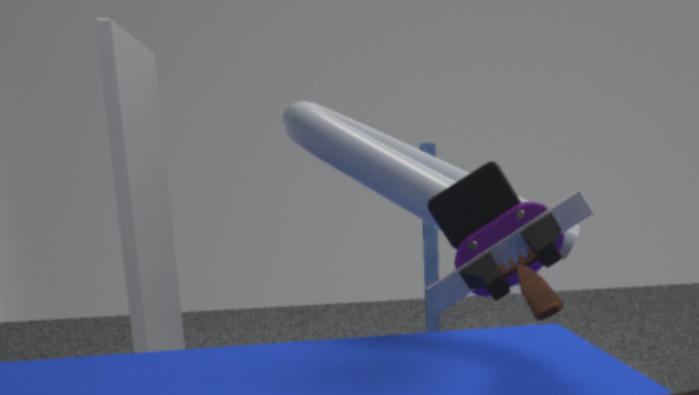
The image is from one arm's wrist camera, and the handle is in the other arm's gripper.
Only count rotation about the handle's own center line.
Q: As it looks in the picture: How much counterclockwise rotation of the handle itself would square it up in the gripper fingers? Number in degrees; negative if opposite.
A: 5
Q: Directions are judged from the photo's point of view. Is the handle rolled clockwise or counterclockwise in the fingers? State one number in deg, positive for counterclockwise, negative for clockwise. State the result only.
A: -5
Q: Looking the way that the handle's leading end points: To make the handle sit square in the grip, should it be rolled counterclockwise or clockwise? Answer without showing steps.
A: Clockwise
